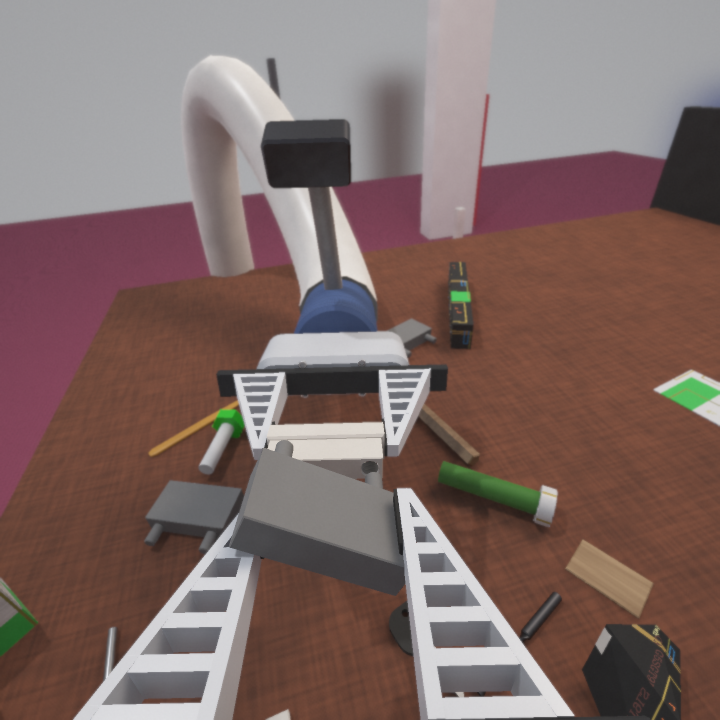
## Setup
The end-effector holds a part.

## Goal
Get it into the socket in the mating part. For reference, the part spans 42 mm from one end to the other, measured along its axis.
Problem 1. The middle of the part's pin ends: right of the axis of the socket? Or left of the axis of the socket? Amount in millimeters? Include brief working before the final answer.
Leading end at x=330, y=462, socket at x=324, y=469
Gap along the axis ≈ 5.0 mm
Pushed straight in, it lands at x=330, y=454
Its miss has a component of 5.2 px right
Scale that way ≈ 2.51 px/mm
Offset = 5.2 / 2.51 = 2.1 mm
So: 2.1 mm right
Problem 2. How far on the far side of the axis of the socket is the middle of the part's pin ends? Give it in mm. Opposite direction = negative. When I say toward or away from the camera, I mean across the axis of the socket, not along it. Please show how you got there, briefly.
Leading end at x=330, y=462, socket at x=324, y=469
Gap along the axis ≈ 5.0 mm
Pushed straight in, it lands at x=330, y=454
Its miss has a component of 16.3 px closer to the camera
Scale that way ≈ 2.01 px/mm
Offset = 16.3 / 2.01 = 8.1 mm
So: -8.1
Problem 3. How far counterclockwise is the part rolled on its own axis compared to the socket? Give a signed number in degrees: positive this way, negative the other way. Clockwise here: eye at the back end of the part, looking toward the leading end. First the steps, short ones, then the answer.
Across its leading end, its midline runs from x=276, y=443 to x=380, y=480
Matched to the socket, that would run from x=273, y=464 to x=386, y=460
So it's rolled about 27° clockwise
So: -27
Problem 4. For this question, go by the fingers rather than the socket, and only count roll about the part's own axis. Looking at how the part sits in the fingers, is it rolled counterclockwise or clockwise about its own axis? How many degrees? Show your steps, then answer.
Across its leading end, its midline runs from x=276, y=443 to x=380, y=480
Square in the fingers, that would run from x=273, y=464 to x=386, y=460
So it's rolled about 27° clockwise
So: 27° clockwise
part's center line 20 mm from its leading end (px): x=327, y=501
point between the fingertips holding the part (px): x=333, y=496
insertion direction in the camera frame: [0.00, -0.41, 0.91]
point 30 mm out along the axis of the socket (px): x=318, y=529
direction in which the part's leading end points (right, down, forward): [-0.02, -0.43, 0.90]
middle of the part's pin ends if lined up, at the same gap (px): x=323, y=478
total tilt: 1°
